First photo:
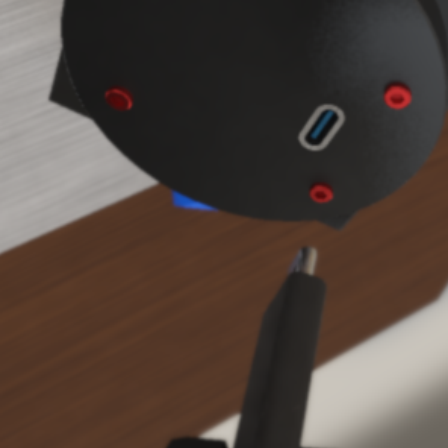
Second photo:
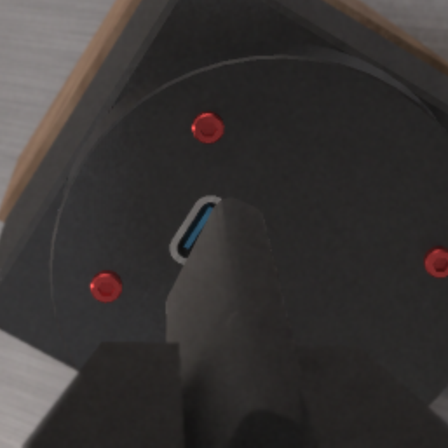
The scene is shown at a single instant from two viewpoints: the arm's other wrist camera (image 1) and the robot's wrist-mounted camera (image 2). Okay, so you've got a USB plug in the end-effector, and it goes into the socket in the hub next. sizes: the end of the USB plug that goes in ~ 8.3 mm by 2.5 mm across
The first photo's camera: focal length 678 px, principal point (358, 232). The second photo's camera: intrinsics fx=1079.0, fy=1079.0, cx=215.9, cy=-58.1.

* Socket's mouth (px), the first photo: (321, 128)

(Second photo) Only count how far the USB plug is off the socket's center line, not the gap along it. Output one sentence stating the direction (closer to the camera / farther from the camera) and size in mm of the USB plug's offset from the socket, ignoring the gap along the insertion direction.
The USB plug is 8.6 mm closer to the camera.
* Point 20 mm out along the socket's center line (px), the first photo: (301, 218)
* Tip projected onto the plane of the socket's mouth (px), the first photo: (321, 166)
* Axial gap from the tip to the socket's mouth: 20.8 mm
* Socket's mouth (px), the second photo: (199, 230)
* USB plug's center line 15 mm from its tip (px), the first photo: (285, 345)
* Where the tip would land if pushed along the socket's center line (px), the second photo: (204, 168)
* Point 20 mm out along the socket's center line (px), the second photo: (205, 302)
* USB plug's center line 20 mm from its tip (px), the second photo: (221, 319)
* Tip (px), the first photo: (302, 260)

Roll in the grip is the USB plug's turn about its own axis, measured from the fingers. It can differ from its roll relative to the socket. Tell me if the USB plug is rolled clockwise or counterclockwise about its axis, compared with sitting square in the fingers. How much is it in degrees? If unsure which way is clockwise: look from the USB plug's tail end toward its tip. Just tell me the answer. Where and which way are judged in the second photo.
Clockwise, 24°
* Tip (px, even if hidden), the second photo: (211, 234)
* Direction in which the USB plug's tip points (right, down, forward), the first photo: [0.11, -0.77, 0.63]

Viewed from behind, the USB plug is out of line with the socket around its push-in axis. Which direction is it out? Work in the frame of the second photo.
Counterclockwise

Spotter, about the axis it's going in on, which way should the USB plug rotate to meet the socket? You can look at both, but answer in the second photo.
Clockwise

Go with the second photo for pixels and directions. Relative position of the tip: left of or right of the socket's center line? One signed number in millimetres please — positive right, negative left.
1.5

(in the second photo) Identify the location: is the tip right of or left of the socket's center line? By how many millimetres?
Right, 1.5 mm
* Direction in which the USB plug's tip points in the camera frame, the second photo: [-0.05, -0.14, 0.99]

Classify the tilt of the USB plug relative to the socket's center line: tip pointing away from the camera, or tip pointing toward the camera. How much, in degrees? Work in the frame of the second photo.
Away, 1°
